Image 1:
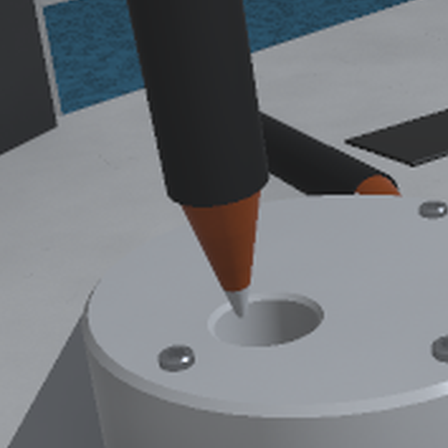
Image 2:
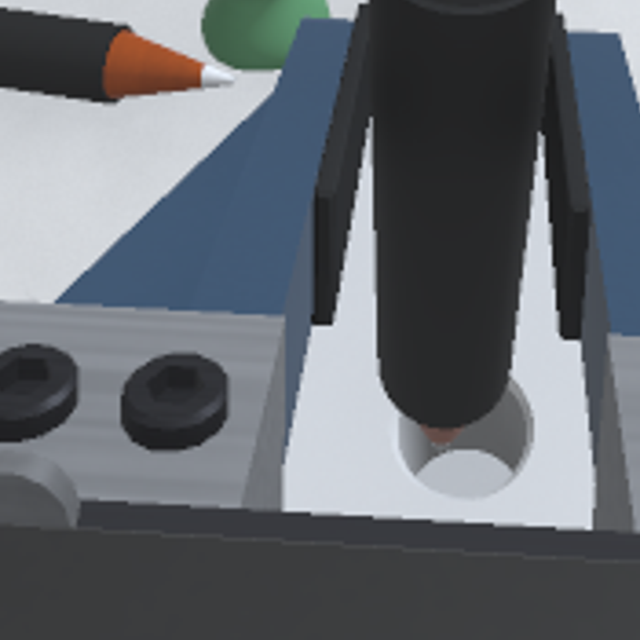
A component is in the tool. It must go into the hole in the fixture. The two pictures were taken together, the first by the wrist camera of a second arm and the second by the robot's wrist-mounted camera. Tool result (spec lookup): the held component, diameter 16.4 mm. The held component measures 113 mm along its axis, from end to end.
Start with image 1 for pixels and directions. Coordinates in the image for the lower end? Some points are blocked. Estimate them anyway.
x=241, y=315

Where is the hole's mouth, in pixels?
x=265, y=318

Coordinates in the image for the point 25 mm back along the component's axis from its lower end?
x=217, y=183

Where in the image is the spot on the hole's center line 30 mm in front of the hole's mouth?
x=247, y=149

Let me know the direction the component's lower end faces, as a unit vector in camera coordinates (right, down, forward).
[0.13, 0.85, 0.51]

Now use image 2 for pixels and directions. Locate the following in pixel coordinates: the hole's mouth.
x=462, y=426

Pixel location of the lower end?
x=440, y=444

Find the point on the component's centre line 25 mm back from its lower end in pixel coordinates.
x=444, y=359

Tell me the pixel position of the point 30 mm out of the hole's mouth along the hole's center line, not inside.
x=456, y=299

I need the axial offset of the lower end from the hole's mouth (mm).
0.7

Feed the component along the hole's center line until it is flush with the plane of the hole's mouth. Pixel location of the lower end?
x=440, y=447

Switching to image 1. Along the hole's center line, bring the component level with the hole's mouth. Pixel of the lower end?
x=242, y=318

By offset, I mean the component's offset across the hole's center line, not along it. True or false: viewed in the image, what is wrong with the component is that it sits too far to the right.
False

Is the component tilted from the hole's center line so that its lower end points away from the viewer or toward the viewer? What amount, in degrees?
6° away

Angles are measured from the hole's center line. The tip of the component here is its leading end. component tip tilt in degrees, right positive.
3

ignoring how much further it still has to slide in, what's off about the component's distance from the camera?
it's too far

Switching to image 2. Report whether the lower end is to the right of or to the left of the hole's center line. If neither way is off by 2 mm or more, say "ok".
left

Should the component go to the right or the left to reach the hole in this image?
The right

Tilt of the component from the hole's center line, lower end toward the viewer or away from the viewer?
away
